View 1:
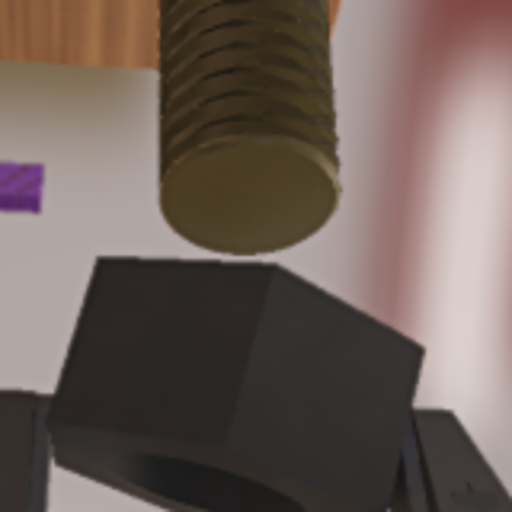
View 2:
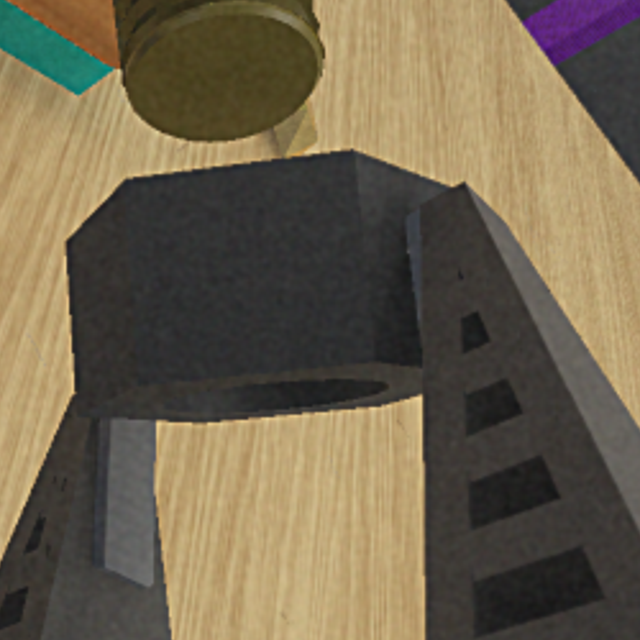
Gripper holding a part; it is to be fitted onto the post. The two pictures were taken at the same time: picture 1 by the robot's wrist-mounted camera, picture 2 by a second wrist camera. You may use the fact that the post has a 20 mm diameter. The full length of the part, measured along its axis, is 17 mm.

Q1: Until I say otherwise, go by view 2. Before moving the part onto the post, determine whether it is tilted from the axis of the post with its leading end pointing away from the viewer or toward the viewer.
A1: toward
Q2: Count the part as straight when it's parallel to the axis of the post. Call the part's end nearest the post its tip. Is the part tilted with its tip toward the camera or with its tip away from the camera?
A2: It's tilted 19° with its tip toward the camera.
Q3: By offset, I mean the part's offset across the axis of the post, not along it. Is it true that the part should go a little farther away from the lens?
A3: No
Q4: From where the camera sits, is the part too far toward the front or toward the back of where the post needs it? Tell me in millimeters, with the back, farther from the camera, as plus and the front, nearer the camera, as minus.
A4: +1.7 mm
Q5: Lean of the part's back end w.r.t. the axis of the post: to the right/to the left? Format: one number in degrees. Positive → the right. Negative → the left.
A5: -5
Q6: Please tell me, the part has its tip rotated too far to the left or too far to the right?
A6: Too far to the right.
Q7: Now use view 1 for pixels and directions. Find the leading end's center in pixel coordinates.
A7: [249, 332]
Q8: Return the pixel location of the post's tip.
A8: [249, 204]
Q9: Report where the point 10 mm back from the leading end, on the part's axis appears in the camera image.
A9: [224, 423]
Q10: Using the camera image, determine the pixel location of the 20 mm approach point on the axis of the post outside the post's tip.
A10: [254, 368]
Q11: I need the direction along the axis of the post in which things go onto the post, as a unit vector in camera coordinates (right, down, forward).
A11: [0.02, -0.91, 0.42]
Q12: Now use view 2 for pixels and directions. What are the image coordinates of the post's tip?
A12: [224, 82]
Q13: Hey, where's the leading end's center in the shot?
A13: [259, 214]
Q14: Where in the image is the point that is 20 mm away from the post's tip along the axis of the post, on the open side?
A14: [254, 255]
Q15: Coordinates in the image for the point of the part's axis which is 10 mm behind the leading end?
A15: [268, 321]
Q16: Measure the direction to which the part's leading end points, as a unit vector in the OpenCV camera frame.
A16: [-0.08, -0.99, 0.14]
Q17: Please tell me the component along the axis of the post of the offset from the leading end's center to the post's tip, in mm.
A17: 14.6
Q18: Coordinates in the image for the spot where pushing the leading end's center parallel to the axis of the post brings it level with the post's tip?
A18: [237, 91]
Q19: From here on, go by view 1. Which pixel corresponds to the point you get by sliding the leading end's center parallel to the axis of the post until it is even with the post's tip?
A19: [246, 215]
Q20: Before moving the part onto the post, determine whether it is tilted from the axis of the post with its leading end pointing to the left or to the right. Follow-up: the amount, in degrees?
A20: 16° right
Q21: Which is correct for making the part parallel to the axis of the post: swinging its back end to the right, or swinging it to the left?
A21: right
